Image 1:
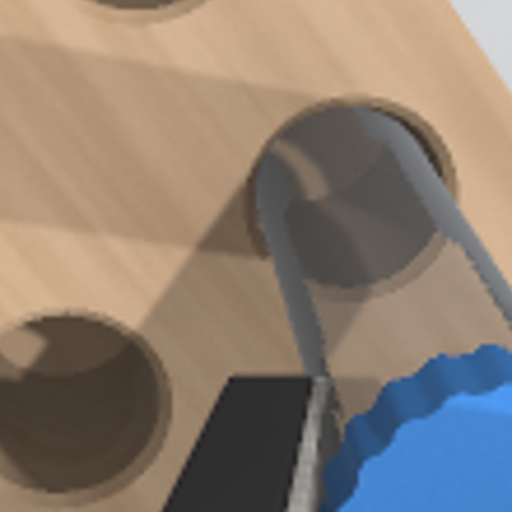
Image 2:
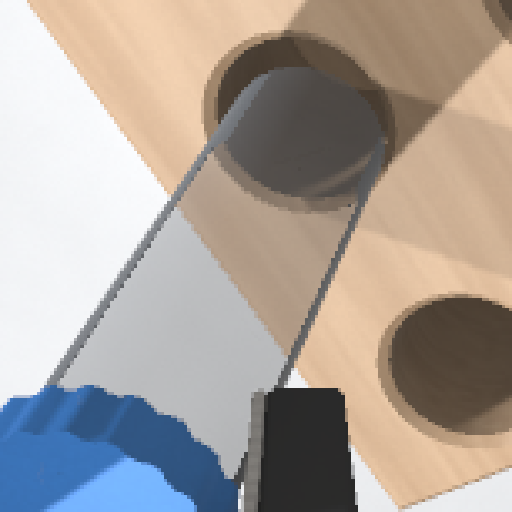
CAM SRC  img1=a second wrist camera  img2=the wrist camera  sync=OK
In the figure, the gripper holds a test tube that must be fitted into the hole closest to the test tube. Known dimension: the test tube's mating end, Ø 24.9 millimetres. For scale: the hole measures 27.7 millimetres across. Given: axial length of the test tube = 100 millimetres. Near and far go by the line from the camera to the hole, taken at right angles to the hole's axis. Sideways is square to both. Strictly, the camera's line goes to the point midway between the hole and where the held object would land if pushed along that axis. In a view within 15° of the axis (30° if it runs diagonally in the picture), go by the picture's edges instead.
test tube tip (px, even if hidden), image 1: [342, 189]
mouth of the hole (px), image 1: [353, 201]
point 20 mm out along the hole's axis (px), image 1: [378, 246]
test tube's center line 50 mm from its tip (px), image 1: [404, 323]
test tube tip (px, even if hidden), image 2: [307, 138]
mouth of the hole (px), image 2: [297, 124]
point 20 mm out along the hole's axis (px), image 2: [262, 183]
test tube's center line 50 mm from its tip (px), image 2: [216, 303]
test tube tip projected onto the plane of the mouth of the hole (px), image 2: [307, 137]
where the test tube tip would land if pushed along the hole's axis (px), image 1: [342, 188]
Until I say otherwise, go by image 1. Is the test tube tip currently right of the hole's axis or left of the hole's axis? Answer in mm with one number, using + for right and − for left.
0
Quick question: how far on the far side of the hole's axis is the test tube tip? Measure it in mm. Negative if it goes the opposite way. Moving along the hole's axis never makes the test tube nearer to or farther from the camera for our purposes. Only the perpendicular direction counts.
-2
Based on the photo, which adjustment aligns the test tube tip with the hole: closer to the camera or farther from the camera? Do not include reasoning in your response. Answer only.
farther
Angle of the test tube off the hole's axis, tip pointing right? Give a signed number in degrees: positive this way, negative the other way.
1
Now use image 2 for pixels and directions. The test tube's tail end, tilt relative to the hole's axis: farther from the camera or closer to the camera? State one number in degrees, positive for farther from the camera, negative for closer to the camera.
-1
